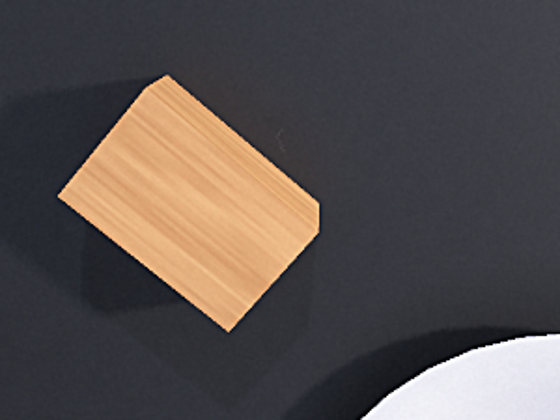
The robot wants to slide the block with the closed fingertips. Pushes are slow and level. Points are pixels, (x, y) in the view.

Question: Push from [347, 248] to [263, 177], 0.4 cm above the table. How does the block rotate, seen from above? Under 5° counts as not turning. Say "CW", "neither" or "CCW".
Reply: CCW
